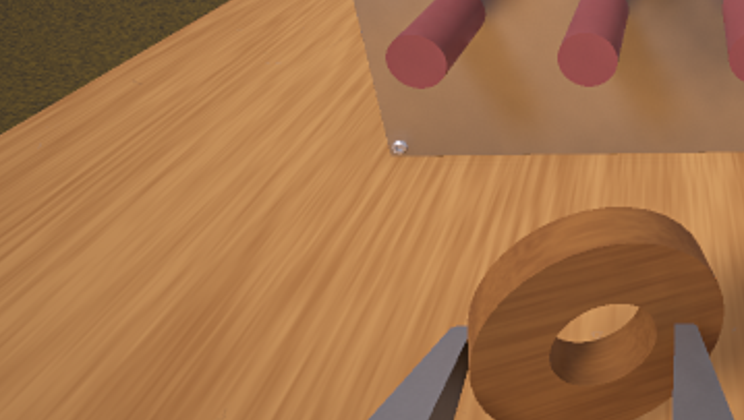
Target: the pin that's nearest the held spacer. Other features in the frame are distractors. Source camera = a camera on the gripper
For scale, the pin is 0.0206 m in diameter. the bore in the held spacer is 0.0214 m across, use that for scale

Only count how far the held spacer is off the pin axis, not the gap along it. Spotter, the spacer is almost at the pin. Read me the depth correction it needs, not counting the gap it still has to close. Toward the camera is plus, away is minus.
+5.1 mm

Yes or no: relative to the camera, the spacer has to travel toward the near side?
Yes

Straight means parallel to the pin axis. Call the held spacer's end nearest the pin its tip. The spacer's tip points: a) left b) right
a

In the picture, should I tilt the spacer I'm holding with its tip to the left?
No

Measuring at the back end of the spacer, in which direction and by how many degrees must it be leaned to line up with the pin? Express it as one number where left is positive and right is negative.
+18°

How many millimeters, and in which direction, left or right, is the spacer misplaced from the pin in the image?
16.4 mm, right
